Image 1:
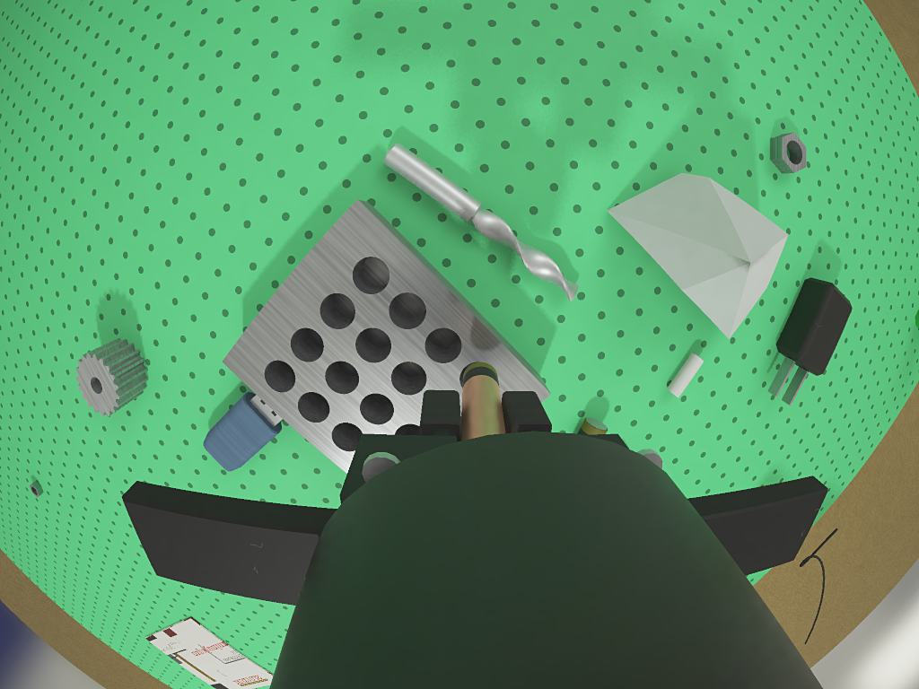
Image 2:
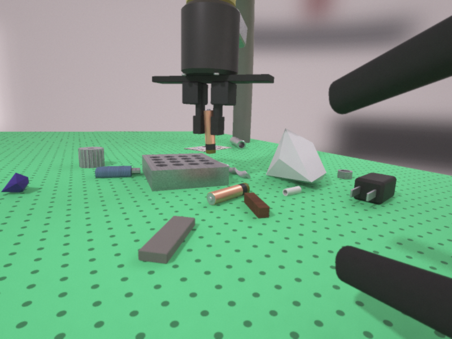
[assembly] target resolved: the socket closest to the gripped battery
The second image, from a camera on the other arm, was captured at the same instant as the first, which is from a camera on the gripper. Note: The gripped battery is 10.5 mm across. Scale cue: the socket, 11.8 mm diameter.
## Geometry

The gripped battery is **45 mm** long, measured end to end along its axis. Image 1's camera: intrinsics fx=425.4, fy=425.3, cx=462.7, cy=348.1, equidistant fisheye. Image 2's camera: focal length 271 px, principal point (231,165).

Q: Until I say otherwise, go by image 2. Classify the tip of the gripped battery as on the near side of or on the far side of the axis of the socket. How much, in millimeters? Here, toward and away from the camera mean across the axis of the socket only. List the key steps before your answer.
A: Image 2: tip at (210,153), socket at (208,163)
Image 1: tip at (480,377), socket at (477,378)
Let g be the gap along the axis, d the offset away from image 2's camera, and s the offset to the right in image 2
s ≈ 1.9 mm
In image 2 it looks 10.8 mm out along the axis: 0.98 g + 0.19 d = 10.8
In image 1 it looks -0.2 mm out along the axis: 0.37 g - 0.9 d - 0.23 s = -0.2
Solving: g = 10.3 mm, d = 4.0 mm
Answer: 4.0 mm to the far side
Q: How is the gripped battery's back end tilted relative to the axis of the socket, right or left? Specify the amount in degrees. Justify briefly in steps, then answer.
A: Tip at (210,153)
30 mm back along its center line: (209,124)
If it were straight, that would be at (211,124)
The difference has a component of 2.0 px left
At about 0.98 px/mm, that's 2.0 / 0.98 = 2.0 mm
Its back end leans asin(2.0 / 30) = 4° that way, so its tip points right
Answer: 4° left
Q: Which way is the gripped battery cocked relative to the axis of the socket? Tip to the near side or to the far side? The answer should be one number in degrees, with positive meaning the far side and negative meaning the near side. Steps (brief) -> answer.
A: If it were straight, the gripped battery would be seen about 81° from end-on
It's seen about 81° from end-on
Its back end leans 81 - 81 = 0°
Answer: 0
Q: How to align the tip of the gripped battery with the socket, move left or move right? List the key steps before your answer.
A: Tip at (210,153), socket at (208,163)
Gap along the axis ≈ 10.2 mm
Pushed straight in, it lands at (210,162)
Its miss has a component of 1.8 px right
Scale that way ≈ 0.96 px/mm
Offset = 1.8 / 0.96 = 1.9 mm
Answer: left
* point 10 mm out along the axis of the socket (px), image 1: (479,390)
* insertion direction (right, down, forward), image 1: [-0.04, -0.29, 0.96]
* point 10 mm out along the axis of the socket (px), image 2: (209,153)
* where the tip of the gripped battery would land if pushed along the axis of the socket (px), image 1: (477,366)
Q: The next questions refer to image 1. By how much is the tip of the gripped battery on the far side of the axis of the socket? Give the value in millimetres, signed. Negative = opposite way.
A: -4.2
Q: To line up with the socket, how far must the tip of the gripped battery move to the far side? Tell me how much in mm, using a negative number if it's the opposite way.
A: 4.2
